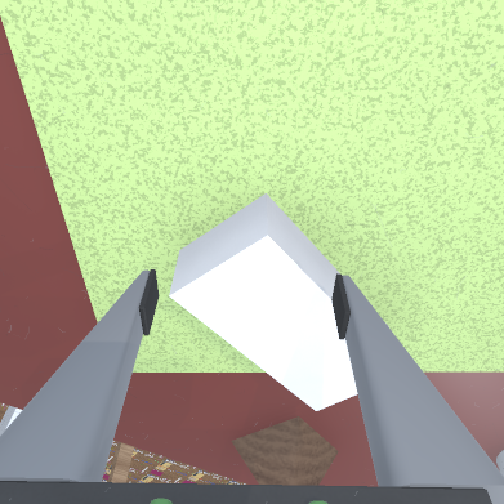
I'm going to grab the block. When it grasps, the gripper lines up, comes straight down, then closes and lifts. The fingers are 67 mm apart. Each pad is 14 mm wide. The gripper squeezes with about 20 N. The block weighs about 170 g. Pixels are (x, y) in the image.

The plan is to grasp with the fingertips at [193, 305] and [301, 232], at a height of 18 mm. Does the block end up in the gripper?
Yes.
